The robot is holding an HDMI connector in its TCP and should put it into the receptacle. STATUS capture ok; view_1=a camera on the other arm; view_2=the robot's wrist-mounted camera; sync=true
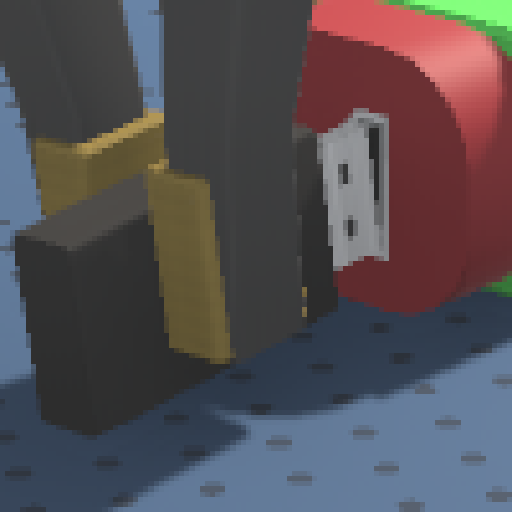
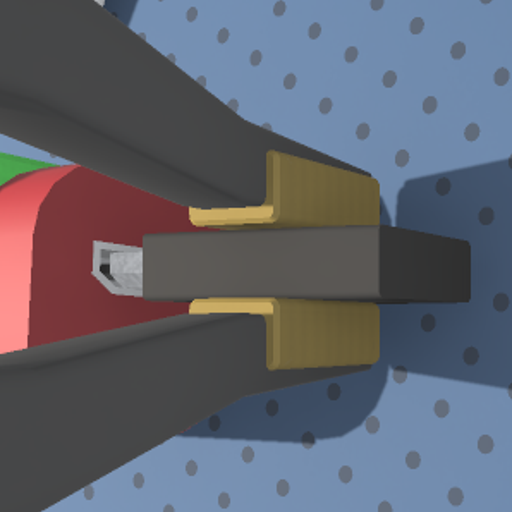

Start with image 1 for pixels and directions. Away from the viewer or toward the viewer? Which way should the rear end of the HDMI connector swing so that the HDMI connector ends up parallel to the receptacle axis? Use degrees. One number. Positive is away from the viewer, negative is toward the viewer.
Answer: -3
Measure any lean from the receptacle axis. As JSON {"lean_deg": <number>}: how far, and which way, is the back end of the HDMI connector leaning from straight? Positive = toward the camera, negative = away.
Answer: {"lean_deg": -3}
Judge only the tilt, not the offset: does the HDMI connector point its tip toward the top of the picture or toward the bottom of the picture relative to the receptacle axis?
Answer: up
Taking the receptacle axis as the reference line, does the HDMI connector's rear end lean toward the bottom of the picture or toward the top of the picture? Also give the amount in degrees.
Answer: down, 5°
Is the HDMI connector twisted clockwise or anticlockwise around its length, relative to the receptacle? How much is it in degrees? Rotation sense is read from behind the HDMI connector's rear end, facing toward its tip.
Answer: anticlockwise, 3°
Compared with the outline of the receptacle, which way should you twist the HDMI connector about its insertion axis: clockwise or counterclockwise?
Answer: Twist it clockwise.
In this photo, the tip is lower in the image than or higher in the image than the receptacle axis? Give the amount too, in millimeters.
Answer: higher, 0.1 mm
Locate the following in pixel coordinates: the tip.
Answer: (359, 183)
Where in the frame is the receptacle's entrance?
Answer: (364, 182)
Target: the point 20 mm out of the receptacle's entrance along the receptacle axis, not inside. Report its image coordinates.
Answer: (232, 231)
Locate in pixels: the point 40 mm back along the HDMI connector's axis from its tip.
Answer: (83, 321)
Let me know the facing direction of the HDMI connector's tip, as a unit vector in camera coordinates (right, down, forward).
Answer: [0.68, -0.31, 0.66]
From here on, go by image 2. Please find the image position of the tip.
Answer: (153, 273)
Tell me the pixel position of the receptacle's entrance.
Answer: (150, 273)
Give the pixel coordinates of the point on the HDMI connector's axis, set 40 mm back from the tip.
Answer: (401, 267)
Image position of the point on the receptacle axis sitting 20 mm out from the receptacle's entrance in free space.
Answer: (256, 268)
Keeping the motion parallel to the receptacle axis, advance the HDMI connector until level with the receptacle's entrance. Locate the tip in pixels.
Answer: (149, 273)
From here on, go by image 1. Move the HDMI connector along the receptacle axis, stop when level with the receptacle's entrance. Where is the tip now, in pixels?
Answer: (364, 181)
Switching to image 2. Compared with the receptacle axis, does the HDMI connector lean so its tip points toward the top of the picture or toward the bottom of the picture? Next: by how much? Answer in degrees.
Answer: up, 1°
